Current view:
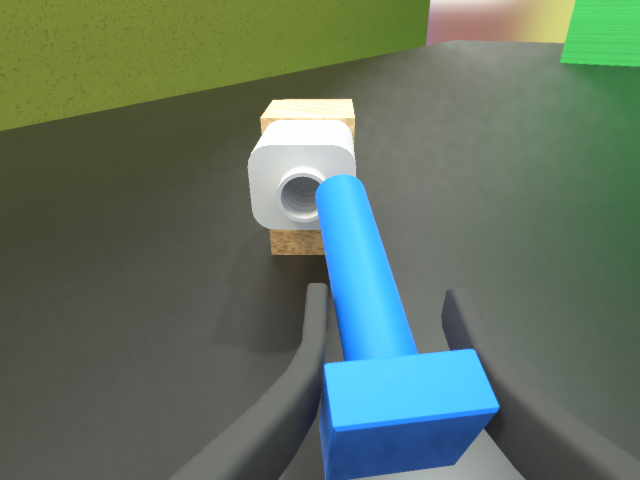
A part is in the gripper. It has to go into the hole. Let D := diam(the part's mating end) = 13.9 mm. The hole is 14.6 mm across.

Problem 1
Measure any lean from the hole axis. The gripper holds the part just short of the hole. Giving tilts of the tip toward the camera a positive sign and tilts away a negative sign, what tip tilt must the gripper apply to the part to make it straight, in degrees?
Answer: -15°
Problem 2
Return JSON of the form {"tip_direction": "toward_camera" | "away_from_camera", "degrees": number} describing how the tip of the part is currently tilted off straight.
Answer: {"tip_direction": "toward_camera", "degrees": 15}
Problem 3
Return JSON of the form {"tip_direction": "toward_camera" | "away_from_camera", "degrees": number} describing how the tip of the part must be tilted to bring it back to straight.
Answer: {"tip_direction": "away_from_camera", "degrees": 15}
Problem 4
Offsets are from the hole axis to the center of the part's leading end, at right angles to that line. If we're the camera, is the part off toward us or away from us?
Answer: toward us
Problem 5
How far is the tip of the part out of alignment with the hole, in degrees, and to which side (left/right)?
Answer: 10 degrees, left
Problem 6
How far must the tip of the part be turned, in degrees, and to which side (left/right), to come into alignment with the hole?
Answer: 10 degrees, right
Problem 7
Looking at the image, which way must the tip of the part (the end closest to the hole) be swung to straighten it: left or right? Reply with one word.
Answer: right
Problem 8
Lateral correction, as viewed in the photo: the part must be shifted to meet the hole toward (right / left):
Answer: Left
